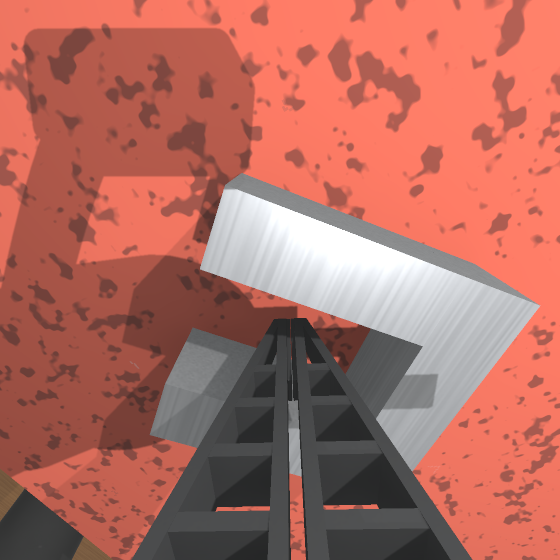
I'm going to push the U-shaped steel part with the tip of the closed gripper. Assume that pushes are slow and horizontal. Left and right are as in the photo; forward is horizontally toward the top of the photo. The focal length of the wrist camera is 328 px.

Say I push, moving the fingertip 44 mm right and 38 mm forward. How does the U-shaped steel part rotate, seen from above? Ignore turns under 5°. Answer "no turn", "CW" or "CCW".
CW
